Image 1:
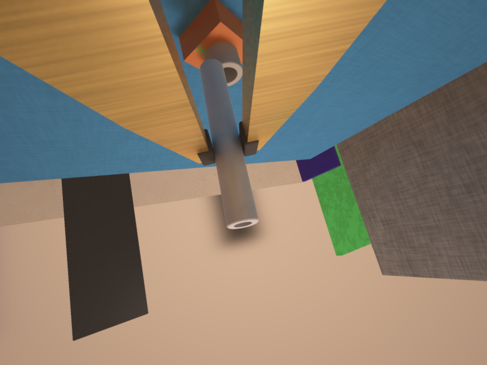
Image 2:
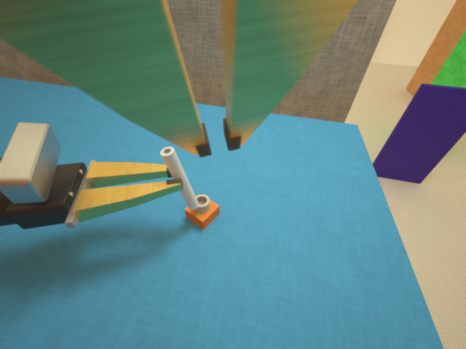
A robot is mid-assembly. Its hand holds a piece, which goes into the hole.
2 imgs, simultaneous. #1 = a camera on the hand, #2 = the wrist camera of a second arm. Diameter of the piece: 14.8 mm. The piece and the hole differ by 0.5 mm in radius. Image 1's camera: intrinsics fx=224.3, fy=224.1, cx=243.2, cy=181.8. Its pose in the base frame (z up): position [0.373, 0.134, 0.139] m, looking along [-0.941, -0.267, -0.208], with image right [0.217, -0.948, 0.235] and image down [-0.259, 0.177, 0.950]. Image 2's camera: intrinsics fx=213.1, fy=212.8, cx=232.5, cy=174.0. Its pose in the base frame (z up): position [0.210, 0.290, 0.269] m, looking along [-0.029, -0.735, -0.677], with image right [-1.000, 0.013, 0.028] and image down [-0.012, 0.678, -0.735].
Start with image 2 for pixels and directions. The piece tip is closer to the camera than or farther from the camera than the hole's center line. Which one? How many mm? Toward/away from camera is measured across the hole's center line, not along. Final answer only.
9.1 mm closer
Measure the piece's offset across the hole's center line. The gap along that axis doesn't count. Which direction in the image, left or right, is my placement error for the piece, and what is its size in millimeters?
Left, 11.5 mm
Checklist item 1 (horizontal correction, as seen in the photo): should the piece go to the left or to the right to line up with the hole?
Right
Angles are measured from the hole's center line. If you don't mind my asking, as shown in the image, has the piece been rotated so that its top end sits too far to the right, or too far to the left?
Its top end sits 11° too far to the left.
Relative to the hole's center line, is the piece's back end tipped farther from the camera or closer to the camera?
closer
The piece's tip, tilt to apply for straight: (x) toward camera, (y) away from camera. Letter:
x
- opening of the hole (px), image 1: (226, 75)
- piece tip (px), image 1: (211, 69)
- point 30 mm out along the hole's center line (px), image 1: (236, 115)
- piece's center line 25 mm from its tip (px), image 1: (217, 100)
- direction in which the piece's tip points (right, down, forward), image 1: [-0.20, -0.90, 0.39]
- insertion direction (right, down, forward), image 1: [-0.24, -0.95, 0.21]
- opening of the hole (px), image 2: (201, 200)
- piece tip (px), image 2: (193, 205)
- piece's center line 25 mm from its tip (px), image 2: (188, 194)
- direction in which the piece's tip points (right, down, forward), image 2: [0.14, 0.67, 0.72]
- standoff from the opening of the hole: 2.6 mm
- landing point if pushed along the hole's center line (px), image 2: (193, 206)
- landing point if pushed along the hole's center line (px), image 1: (210, 66)
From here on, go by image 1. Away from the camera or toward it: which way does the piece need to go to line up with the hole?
away
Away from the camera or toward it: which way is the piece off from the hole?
toward
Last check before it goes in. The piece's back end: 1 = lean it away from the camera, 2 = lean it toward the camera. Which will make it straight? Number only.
1
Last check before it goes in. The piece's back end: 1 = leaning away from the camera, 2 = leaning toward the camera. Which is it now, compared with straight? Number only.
2
